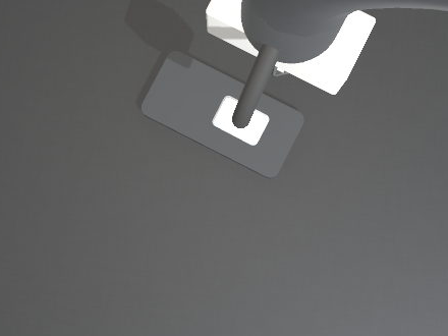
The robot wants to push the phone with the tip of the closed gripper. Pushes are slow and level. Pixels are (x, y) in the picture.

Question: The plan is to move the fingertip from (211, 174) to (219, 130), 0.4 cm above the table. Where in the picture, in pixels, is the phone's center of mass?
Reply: (222, 114)

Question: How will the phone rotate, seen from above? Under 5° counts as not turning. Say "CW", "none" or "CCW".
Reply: none
